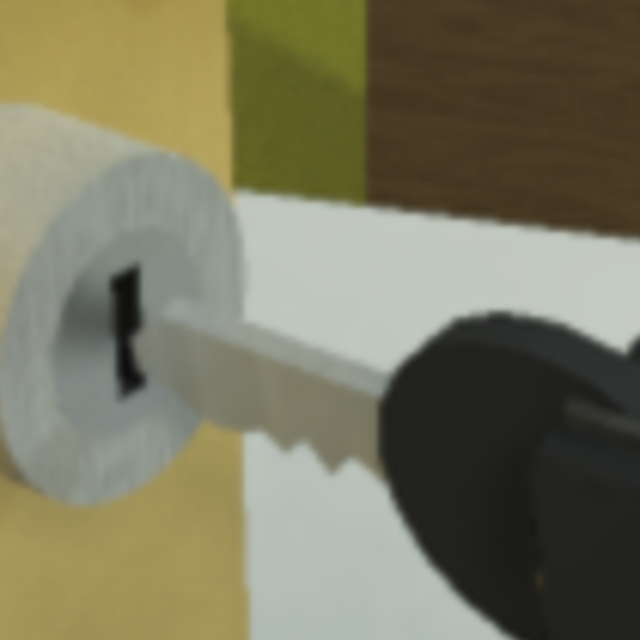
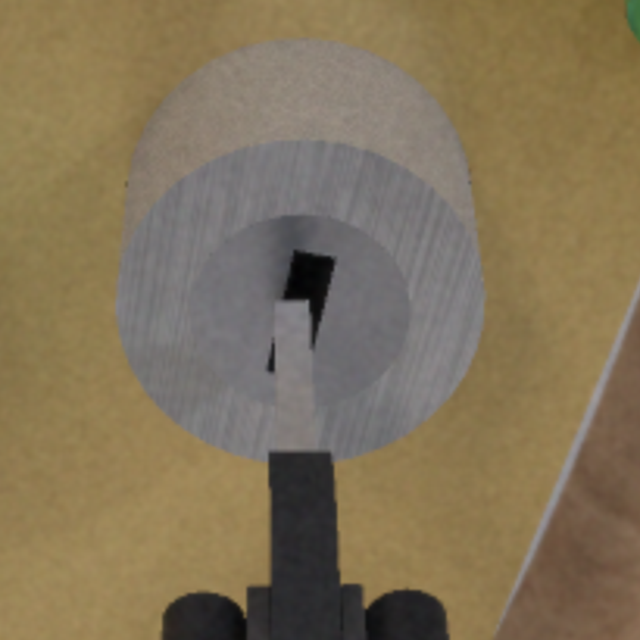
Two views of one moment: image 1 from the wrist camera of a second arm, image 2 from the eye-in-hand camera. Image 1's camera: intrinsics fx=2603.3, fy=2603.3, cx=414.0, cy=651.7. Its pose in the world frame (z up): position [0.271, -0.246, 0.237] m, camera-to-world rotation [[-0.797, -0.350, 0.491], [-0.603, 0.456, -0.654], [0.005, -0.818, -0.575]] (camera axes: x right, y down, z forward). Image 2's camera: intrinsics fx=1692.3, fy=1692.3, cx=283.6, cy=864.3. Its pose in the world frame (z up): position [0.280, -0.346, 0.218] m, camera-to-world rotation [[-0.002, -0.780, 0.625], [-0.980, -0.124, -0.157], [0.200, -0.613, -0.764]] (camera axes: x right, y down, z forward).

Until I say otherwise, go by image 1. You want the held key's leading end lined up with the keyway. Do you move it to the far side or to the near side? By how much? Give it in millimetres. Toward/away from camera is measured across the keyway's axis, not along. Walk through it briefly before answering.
Image 1: tip at [146, 346], keyway at [128, 332]
Image 2: tip at [290, 333], keyway at [300, 316]
Let g be the gap along the axis, d the offset away from image 1's camera, and s the offset downward in image 1
s ≈ 0.4 mm
In image 1 it looks 1.4 mm out along the axis: 0.79 g + 0.61 d = 1.4
In image 2 it looks -0.7 mm across the axis (right is positive): 0.65 d - 0.76 s = -0.7
Solving: g = 2.2 mm, d = -0.6 mm
Final answer: 0.6 mm to the far side
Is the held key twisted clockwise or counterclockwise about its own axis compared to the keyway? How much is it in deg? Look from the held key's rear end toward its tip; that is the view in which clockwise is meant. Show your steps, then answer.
Across its tip, its midline runs from [135, 355] to [156, 337]
Matched to the keyway, that would run from [135, 352] to [157, 339]
So it's rolled about 12° counterclockwise
Final answer: 12 degrees counterclockwise
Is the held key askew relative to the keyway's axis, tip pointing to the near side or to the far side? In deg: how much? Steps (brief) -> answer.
Tip at [146, 346]
30 mm back along its center line: [510, 484]
If it were straight, that would be at [506, 487]
The difference has a component of 2.7 px to the far side
At about 7.78 px/mm, that's 2.7 / 7.78 = 0.3 mm
Its rear end leans asin(0.3 / 30) = 1° that way, so its tip points to the near side
Final answer: 1 degree to the near side
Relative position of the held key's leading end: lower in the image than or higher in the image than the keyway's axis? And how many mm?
0.4 mm lower
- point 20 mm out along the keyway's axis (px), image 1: [358, 422]
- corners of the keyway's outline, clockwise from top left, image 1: [109, 277], [138, 261], [146, 385], [118, 401]
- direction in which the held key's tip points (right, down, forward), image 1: [-0.81, -0.34, 0.48]
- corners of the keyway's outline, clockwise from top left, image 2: [294, 249], [336, 257], [306, 378], [265, 371]
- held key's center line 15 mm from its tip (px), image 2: [295, 477]
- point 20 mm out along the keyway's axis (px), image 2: [302, 507]
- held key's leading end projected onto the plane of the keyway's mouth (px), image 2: [290, 314]
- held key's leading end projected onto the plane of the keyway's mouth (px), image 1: [121, 336]
